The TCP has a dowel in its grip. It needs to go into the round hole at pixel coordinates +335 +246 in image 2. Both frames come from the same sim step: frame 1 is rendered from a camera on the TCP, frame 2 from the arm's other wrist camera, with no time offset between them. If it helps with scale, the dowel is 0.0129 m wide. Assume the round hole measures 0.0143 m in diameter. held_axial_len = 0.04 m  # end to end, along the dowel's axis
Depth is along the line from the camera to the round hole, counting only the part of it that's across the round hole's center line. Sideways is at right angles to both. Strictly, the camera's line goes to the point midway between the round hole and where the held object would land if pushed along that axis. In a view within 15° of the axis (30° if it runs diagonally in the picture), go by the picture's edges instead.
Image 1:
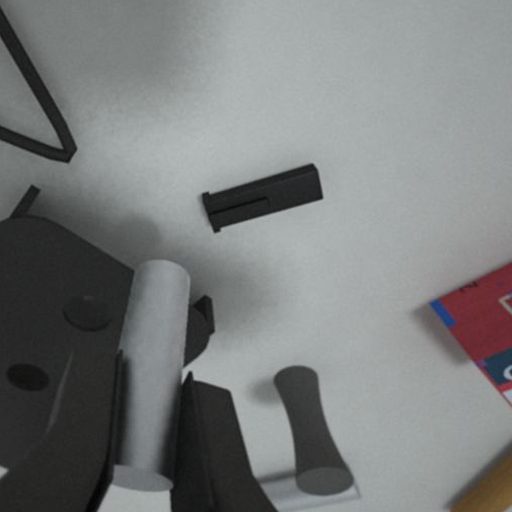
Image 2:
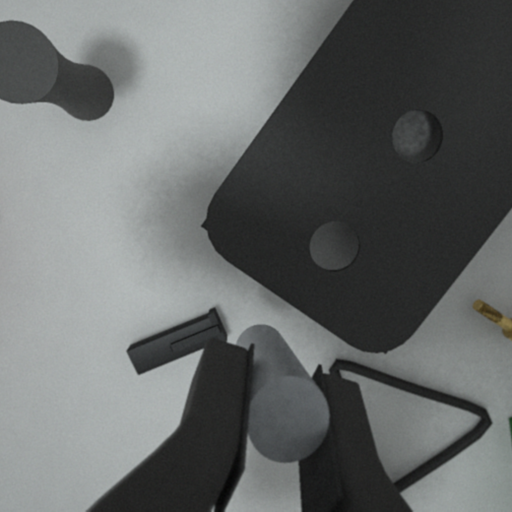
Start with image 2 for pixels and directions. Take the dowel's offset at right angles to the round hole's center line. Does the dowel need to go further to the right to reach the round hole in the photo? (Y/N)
Y

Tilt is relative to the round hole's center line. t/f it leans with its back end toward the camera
true

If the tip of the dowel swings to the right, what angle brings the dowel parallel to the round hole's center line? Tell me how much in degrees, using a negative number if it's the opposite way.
8.3

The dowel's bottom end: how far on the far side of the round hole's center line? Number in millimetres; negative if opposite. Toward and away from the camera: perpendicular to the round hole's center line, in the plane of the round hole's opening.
14.7

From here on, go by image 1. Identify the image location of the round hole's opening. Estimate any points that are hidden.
[87, 314]

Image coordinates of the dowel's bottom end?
[162, 278]

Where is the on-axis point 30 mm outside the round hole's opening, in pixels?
[61, 411]

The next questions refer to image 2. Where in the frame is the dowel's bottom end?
[260, 349]

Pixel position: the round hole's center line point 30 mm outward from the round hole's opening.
[367, 278]

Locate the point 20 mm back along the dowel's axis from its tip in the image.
[270, 375]

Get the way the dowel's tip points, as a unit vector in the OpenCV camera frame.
[-0.15, 0.07, 0.99]

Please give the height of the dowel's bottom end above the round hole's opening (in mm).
11.3

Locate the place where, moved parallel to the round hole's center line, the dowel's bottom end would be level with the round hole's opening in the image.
[258, 331]

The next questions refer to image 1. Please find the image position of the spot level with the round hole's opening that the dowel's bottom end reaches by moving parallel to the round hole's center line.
[163, 249]

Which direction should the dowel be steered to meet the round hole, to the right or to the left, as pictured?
It should be steered to the left.

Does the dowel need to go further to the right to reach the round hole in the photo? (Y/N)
N

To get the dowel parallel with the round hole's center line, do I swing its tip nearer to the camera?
No

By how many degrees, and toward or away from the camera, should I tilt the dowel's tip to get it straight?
12.4 degrees, away from the camera.
